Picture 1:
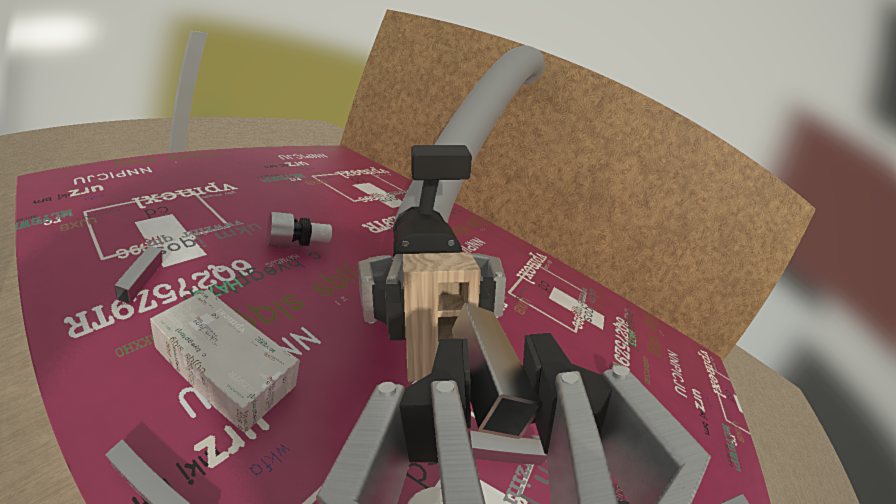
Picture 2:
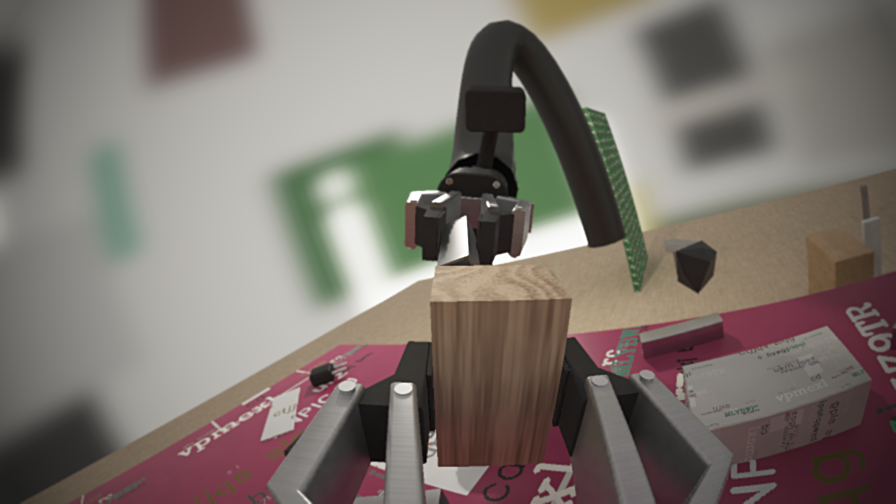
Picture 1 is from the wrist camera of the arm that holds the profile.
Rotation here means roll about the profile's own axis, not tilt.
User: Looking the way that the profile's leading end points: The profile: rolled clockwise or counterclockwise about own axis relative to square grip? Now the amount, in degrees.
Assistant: Clockwise, 25.9°
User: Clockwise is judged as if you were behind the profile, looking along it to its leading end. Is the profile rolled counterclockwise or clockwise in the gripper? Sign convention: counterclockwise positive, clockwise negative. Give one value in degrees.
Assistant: -25.9
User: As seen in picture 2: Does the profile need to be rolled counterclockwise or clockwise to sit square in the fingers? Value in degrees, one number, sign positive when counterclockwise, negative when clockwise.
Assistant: -25.9
